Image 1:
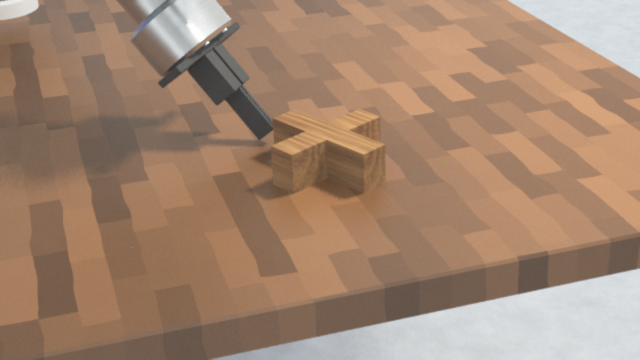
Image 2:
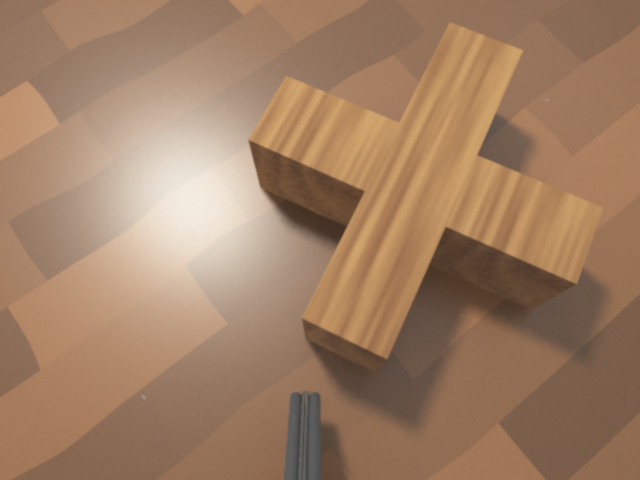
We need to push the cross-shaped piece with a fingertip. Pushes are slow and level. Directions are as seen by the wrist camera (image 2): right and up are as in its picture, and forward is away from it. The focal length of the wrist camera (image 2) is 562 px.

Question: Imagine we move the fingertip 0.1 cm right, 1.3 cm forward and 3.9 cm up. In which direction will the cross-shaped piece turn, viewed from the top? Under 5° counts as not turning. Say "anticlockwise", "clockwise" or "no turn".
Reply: clockwise

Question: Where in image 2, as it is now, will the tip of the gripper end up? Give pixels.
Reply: (309, 274)

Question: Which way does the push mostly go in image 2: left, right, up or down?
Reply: up

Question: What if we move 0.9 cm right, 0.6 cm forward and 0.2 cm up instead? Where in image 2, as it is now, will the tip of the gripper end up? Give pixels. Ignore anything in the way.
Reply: (338, 406)

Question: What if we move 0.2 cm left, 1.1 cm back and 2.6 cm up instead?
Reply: (295, 333)
